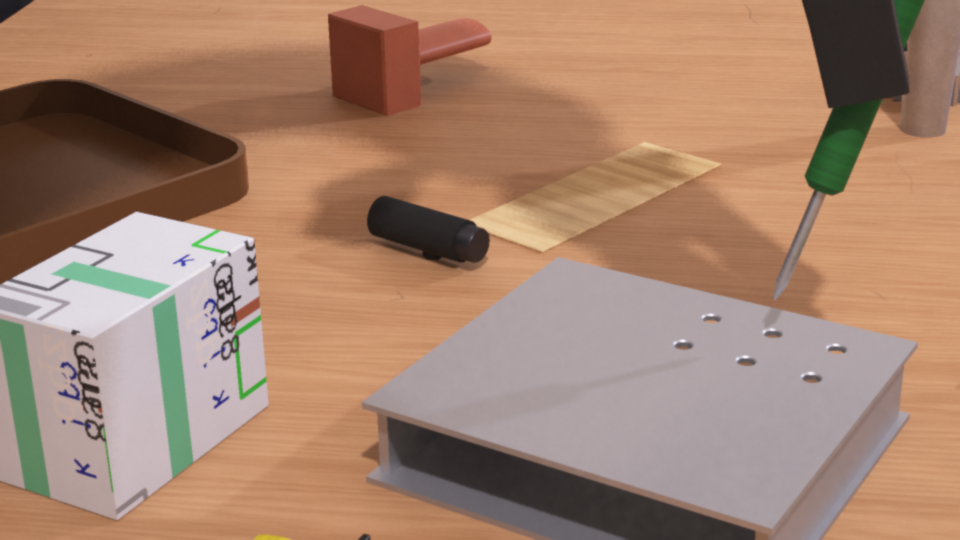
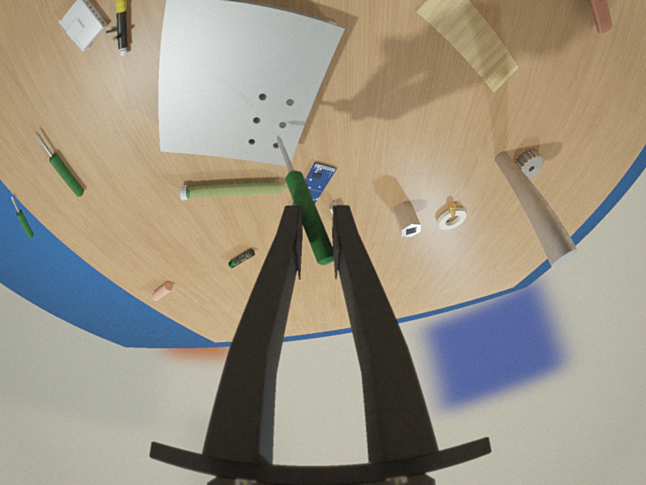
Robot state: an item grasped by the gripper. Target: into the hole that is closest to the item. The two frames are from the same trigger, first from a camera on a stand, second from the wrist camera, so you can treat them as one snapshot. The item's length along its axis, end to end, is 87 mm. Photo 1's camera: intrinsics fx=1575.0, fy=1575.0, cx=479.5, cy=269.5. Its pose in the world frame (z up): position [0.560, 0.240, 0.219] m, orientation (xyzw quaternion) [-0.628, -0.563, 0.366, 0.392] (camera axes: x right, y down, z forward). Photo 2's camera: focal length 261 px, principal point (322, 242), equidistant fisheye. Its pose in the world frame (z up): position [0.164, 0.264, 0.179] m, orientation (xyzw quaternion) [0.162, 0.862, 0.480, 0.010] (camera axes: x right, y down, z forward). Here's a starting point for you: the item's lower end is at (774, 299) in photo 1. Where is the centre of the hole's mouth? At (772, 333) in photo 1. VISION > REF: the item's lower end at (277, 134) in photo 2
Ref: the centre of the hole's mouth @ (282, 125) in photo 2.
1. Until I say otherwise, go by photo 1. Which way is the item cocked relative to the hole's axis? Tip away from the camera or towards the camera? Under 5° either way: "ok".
Towards

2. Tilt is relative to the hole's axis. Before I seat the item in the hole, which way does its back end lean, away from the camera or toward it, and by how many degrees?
Away from the camera, by 15 degrees.

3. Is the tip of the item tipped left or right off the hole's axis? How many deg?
Left, 18°

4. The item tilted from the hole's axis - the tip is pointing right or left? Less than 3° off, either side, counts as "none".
Left

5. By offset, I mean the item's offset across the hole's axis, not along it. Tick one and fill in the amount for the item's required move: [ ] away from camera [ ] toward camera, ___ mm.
Away from camera, 3.7 mm

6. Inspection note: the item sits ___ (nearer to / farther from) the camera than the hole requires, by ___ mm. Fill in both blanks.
Nearer to, 3.7 mm
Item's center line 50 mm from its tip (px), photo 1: (850, 121)
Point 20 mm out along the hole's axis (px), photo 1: (777, 265)
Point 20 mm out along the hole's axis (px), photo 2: (283, 141)
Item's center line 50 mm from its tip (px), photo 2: (303, 201)
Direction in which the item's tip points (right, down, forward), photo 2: [-0.37, -0.91, 0.21]
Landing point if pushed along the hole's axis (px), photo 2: (277, 125)
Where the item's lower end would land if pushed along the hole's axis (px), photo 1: (772, 339)
